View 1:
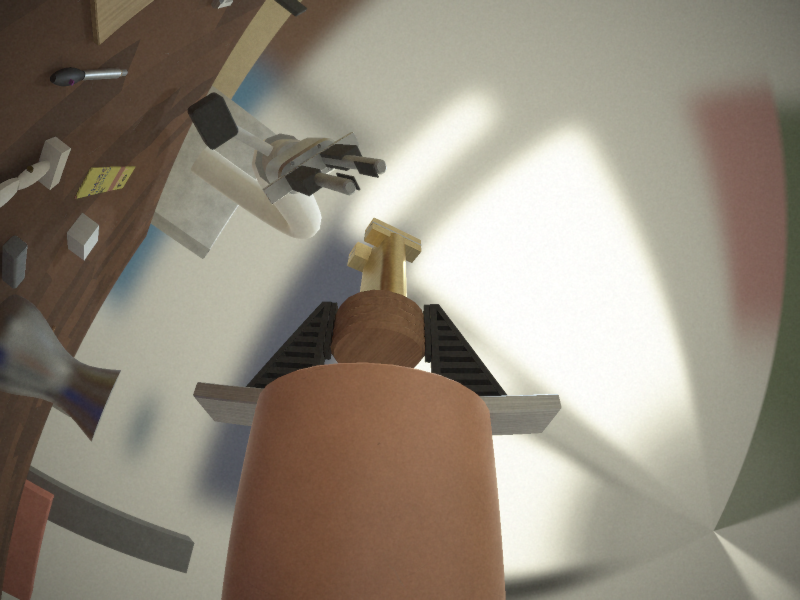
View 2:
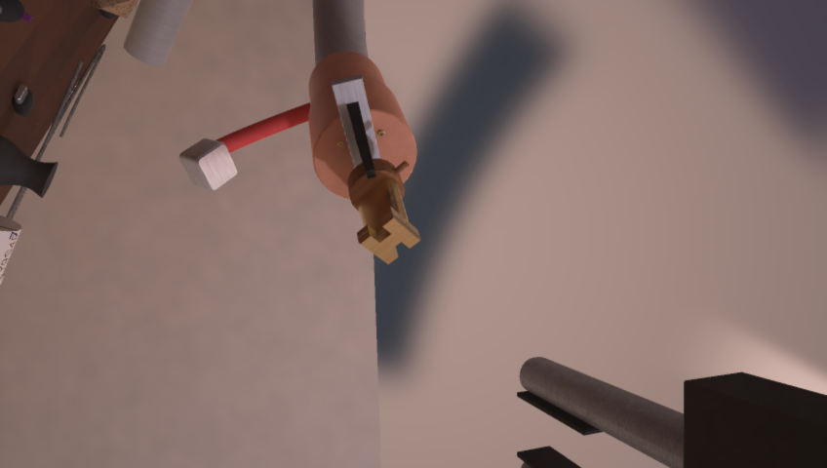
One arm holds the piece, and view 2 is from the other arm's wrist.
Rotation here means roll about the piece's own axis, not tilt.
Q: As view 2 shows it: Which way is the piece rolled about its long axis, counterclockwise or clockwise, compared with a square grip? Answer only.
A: counterclockwise
